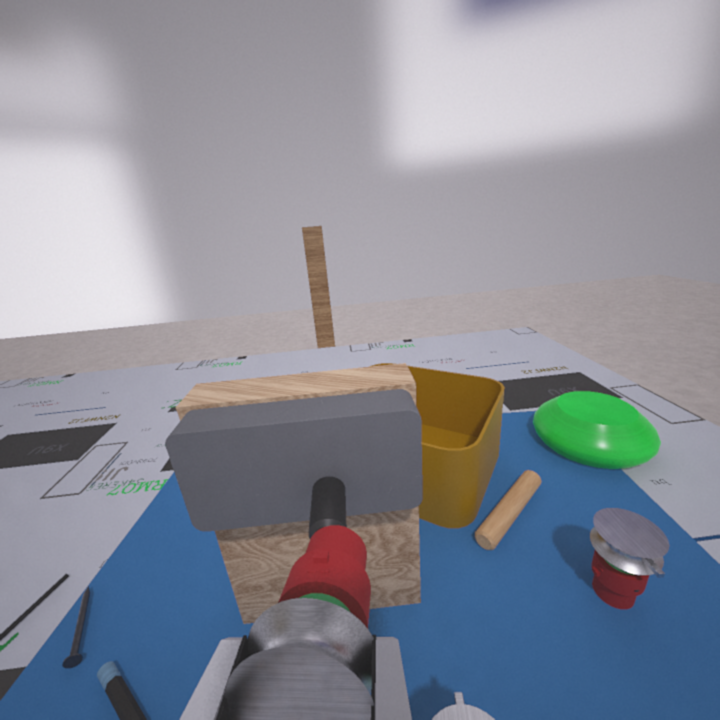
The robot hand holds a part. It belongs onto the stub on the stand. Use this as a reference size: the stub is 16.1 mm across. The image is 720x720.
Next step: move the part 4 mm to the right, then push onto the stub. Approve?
Not yet. That move goes the wrong way. Swing the part's rear end 9.8° to the right and 11.8° further from the camera, pivoting on its leading end. Move the part 4 mm to the left. Then push it straight on.
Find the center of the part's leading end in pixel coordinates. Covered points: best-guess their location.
(337, 552)
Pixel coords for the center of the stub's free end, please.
(327, 537)
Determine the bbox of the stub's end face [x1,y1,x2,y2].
[312, 526, 342, 548]
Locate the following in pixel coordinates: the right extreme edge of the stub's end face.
(342, 537)
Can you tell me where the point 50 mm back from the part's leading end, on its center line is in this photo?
(304, 691)
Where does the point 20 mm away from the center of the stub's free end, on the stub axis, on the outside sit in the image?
(326, 584)
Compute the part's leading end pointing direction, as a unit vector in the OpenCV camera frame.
[0.10, -0.16, 0.98]
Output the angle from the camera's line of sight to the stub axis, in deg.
48.2°
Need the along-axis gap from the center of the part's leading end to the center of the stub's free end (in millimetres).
7 mm
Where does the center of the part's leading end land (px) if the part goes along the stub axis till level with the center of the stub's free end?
(337, 536)
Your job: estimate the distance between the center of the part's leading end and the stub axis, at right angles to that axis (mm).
4 mm
